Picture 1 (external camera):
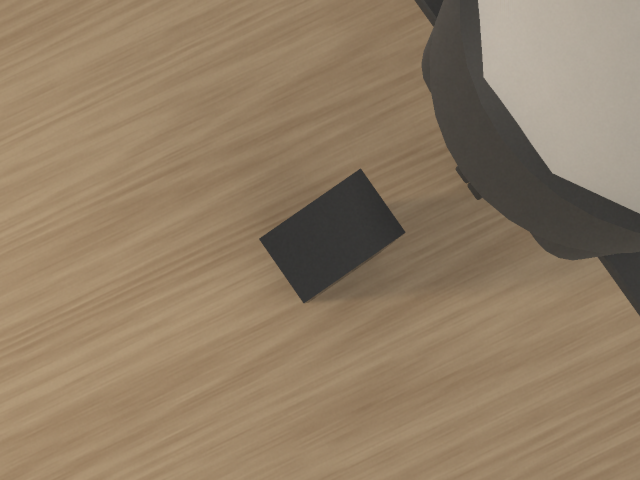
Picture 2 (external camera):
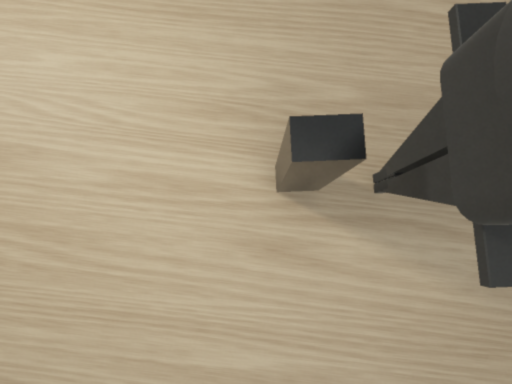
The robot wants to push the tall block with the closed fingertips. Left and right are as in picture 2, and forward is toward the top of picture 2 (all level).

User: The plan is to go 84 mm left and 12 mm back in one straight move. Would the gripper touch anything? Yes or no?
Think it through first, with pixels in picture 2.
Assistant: Path of the gripper's tip: (378, 183) to (263, 199)
Height above the table: 7 mm to 7 mm
After 36 mm, a finger hits the tall block at (365, 157).
Answer: Yes
